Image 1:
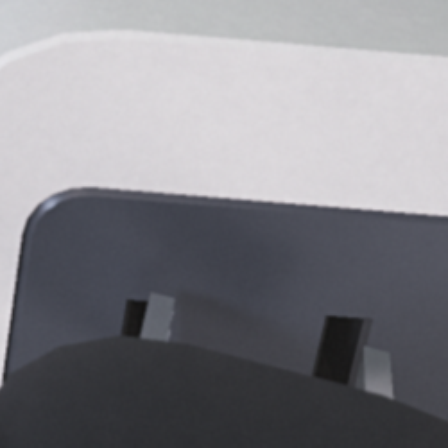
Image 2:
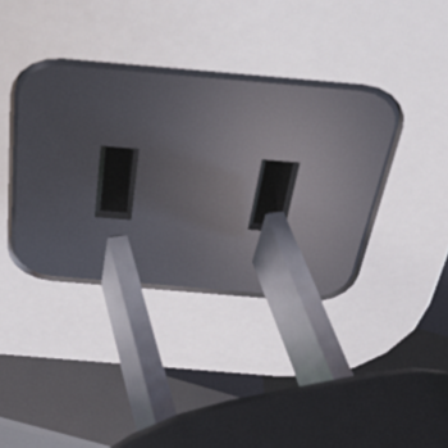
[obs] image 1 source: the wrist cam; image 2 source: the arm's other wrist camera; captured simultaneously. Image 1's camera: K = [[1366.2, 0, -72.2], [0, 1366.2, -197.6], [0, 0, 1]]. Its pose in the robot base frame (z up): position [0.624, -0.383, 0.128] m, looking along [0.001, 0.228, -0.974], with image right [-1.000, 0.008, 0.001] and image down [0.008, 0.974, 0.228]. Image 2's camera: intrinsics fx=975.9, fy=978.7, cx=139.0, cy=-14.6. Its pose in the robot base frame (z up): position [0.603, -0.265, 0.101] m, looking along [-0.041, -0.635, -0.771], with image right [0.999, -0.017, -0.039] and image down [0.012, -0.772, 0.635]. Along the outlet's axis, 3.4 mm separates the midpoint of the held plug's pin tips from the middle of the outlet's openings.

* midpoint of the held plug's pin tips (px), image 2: (190, 244)
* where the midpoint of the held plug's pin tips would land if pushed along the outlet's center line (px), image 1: (248, 325)
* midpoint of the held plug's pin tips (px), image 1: (259, 364)
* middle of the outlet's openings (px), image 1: (239, 358)
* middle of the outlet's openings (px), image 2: (194, 190)
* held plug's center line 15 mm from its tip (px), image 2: (252, 429)
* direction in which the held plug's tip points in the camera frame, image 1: [0.28, -0.19, 0.94]
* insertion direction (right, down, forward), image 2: [0.03, -0.54, 0.84]

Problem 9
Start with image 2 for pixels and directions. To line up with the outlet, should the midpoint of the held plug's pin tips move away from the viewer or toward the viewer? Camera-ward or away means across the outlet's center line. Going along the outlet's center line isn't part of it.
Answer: toward

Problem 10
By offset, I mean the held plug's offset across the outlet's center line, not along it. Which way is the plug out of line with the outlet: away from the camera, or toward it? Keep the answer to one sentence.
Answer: It is out of line away from the camera.
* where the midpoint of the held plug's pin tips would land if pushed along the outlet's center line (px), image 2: (190, 213)

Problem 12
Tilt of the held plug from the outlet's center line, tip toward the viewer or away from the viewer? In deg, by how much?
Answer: toward, 10 degrees

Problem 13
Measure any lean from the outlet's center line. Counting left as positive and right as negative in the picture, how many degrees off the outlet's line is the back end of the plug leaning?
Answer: -15°

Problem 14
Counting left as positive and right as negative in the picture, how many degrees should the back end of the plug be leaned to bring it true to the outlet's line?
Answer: 15°
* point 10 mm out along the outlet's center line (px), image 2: (197, 289)

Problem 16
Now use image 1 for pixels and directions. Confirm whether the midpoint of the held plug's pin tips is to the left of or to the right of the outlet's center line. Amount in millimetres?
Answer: right, 1.1 mm

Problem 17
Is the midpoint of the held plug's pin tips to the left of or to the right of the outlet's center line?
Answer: right
